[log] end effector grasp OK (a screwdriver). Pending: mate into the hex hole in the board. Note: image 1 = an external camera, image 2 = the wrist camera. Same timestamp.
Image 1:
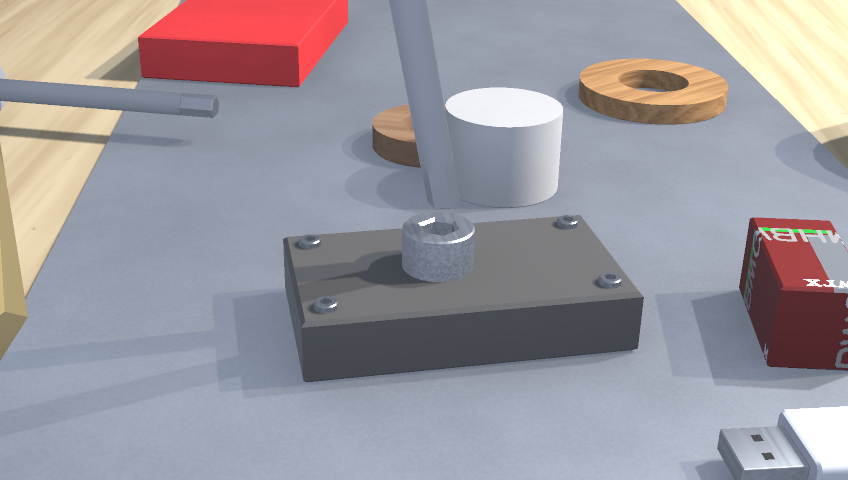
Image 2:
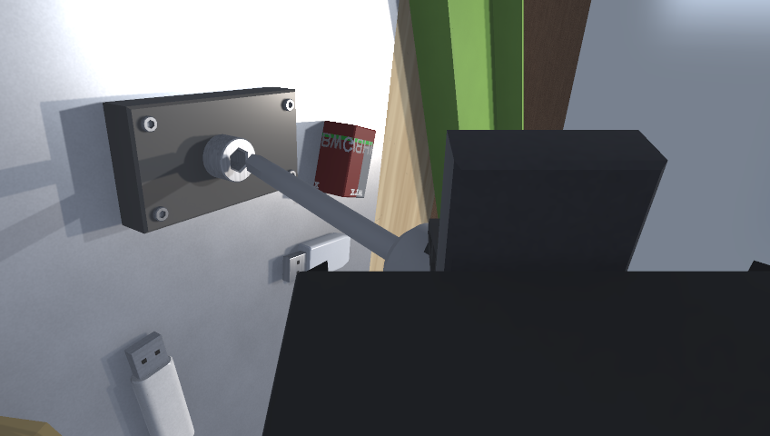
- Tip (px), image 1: (444, 201)
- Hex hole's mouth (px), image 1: (438, 226)
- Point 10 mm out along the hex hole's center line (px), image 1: (439, 182)
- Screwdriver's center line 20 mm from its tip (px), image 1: (429, 119)
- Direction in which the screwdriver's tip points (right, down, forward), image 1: [0.16, 0.79, 0.59]
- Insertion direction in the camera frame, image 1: [-0.01, 0.90, 0.44]
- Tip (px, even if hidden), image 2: (253, 162)
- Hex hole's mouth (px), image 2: (239, 160)
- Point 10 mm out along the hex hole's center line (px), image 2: (260, 165)
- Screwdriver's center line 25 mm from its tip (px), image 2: (296, 189)
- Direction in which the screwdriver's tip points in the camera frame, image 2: [-0.69, -0.40, 0.60]
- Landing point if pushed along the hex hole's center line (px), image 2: (241, 159)
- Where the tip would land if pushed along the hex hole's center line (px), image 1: (443, 226)
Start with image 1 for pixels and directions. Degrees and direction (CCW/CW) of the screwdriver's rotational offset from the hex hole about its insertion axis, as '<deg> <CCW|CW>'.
14 CCW
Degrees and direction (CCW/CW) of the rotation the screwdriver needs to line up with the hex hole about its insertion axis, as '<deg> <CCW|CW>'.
14 CW
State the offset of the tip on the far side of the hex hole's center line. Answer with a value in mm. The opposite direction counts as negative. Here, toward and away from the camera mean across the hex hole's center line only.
0.2
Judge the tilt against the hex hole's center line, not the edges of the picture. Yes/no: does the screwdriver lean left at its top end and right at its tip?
yes
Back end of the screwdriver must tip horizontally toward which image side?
Right
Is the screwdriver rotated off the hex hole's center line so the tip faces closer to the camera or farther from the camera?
Farther
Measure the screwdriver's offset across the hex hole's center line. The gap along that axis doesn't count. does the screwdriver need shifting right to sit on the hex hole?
no
